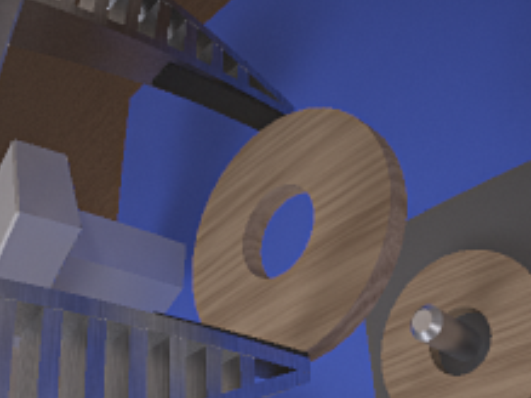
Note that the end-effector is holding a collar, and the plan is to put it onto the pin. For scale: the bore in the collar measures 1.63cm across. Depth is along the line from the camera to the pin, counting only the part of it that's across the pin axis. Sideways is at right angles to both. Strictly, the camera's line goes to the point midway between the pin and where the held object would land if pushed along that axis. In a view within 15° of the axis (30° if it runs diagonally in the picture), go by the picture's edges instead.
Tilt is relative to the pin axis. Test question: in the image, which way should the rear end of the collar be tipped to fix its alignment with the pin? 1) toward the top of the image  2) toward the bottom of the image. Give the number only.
1
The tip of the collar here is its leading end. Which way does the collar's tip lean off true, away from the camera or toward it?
Away
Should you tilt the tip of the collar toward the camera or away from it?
toward
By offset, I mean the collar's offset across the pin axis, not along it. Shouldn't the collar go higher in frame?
No
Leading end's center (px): (294, 238)
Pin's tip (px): (422, 320)
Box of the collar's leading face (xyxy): [210, 118, 407, 369]
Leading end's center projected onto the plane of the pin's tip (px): (425, 305)
